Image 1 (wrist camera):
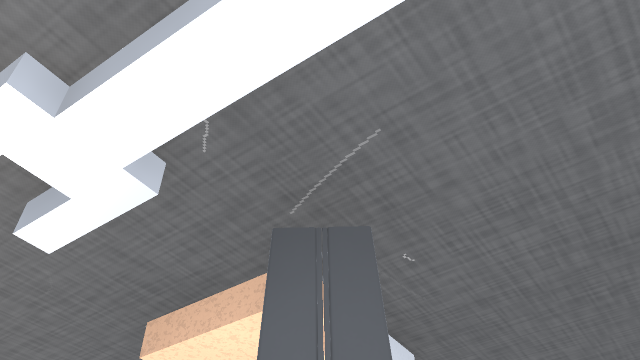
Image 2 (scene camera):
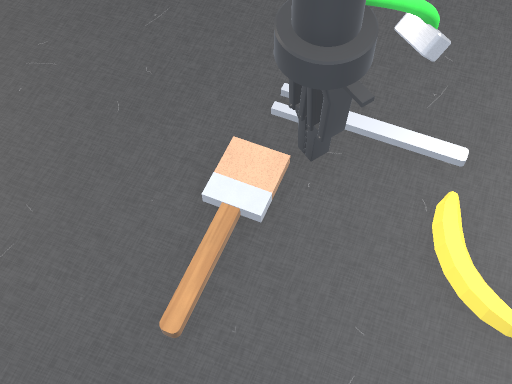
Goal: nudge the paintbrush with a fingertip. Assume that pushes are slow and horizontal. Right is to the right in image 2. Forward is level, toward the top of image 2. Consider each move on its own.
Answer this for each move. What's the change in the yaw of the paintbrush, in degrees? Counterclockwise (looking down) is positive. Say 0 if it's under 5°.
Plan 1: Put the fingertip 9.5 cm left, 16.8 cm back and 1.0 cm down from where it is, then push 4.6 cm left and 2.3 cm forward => -20
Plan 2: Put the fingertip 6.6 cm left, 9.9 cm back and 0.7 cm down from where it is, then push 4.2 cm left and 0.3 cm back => -20
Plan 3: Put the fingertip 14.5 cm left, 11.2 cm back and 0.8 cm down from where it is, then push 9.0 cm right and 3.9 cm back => 37
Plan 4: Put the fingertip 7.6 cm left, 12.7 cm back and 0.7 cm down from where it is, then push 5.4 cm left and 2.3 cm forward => -28
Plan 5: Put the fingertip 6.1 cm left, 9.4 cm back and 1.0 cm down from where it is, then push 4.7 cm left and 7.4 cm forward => -33
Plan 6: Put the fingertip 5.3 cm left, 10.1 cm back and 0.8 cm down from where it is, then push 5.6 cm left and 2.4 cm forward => -29
